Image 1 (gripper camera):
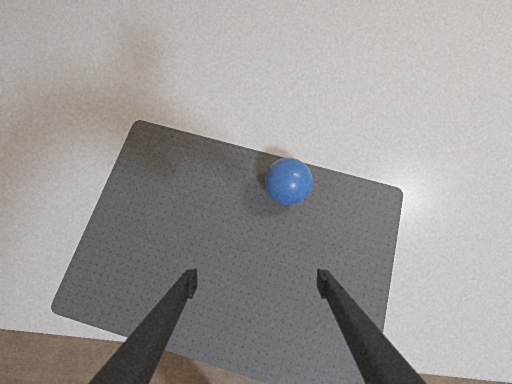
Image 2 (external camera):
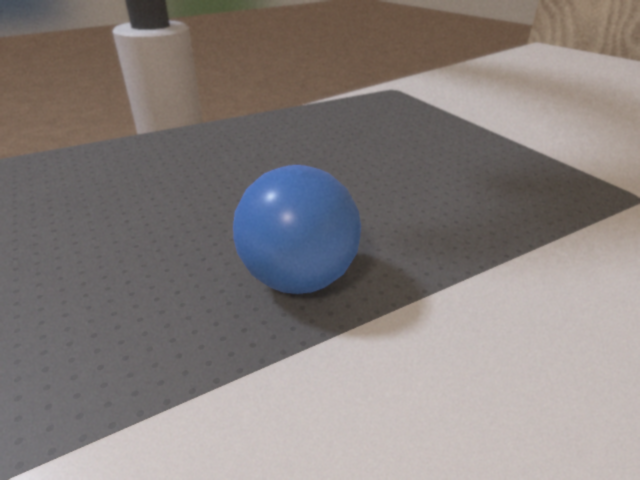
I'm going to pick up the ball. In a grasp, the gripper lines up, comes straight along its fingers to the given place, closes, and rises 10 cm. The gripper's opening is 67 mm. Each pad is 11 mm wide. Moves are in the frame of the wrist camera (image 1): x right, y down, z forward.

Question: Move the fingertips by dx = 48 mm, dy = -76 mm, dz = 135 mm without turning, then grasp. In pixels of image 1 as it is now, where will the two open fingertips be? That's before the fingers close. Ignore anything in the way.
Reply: (270, 164) and (336, 164)

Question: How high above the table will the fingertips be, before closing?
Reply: 43 mm

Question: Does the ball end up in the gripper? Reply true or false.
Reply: false
